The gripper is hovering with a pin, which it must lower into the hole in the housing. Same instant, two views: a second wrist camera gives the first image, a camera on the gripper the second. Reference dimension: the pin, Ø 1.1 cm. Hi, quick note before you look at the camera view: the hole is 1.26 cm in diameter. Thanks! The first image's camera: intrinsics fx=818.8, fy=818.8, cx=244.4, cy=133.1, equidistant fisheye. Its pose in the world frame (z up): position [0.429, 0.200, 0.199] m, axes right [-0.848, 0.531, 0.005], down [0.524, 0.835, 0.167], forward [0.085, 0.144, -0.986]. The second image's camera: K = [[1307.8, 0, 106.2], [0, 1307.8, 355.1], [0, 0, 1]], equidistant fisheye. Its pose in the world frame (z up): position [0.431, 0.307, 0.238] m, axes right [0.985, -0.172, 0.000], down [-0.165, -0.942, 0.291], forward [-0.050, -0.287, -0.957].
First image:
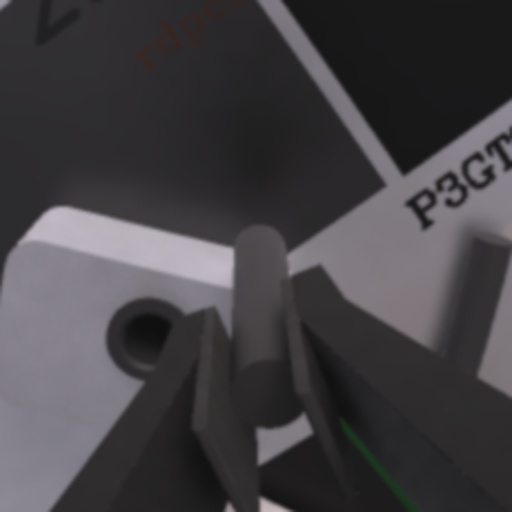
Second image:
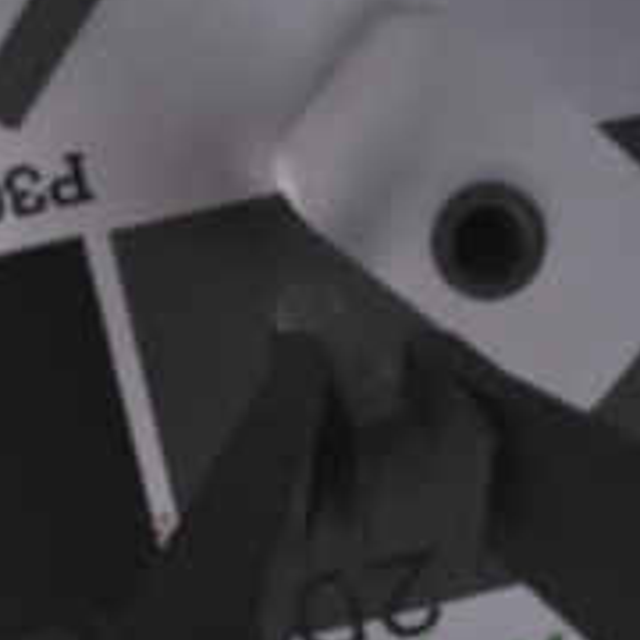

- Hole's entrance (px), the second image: (491, 242)
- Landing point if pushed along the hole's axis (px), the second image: (306, 310)
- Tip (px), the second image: (308, 313)
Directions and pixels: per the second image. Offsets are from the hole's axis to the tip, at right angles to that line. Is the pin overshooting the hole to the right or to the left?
left
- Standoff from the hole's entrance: 2.0 mm
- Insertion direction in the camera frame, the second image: [0.00, -0.29, 0.96]
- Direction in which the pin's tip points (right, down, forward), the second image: [0.00, -0.29, 0.96]
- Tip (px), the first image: (259, 249)
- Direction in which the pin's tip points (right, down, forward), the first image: [0.00, -0.17, 0.99]
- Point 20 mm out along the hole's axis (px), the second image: (527, 270)
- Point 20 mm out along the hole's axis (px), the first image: (140, 382)
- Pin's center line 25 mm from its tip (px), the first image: (262, 291)
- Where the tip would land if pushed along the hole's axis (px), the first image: (259, 246)
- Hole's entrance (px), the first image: (150, 342)
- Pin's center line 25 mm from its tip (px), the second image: (333, 358)
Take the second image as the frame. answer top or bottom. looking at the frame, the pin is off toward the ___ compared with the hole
bottom
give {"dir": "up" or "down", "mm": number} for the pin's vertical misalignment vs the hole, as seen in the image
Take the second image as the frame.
{"dir": "down", "mm": 11.8}
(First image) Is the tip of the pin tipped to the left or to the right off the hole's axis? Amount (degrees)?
0 deg
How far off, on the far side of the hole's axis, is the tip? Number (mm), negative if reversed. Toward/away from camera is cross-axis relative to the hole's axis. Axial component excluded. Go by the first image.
-25.5
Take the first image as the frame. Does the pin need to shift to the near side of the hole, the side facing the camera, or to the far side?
far
